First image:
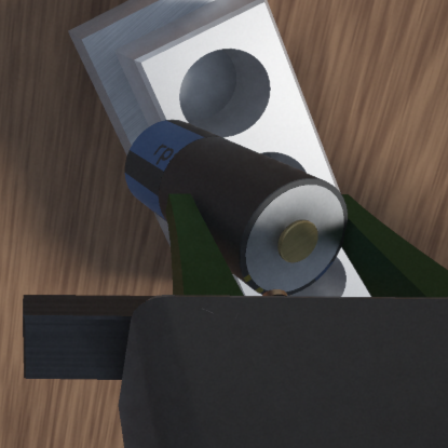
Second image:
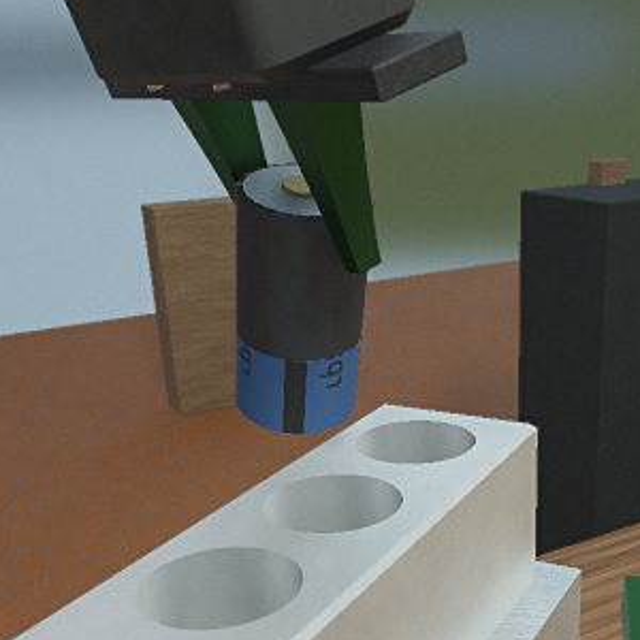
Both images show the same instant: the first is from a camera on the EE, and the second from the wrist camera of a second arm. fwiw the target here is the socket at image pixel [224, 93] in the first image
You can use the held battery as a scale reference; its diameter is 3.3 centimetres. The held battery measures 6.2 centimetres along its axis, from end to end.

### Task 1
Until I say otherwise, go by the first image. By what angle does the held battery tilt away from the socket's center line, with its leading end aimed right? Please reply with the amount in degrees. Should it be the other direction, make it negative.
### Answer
-18
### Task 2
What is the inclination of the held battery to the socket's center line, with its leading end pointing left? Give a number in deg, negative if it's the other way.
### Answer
18
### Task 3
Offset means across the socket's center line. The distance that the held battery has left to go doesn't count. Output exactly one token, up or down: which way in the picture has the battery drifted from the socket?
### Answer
down
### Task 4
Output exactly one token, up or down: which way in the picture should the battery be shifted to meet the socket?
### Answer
up
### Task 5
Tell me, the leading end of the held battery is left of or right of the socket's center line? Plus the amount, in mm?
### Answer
23 mm left
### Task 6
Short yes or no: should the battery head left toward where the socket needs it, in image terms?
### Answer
No
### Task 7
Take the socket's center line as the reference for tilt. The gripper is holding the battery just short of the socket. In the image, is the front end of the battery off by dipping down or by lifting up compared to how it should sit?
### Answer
up
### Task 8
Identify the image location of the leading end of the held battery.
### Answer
(165, 163)
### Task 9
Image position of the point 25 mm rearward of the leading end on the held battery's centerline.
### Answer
(207, 188)
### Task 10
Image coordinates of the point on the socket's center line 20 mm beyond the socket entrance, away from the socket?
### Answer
(246, 103)
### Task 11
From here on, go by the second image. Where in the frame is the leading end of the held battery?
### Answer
(295, 399)
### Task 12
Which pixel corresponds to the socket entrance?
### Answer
(415, 441)
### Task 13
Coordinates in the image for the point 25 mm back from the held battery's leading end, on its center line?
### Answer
(299, 321)
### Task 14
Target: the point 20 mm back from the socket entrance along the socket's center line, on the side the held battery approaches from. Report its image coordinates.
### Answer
(412, 371)
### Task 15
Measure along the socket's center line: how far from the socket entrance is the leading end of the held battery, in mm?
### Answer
12 mm
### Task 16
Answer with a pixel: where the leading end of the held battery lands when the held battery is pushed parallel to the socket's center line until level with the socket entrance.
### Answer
(299, 438)
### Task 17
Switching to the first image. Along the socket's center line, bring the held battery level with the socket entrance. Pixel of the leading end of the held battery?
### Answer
(157, 154)
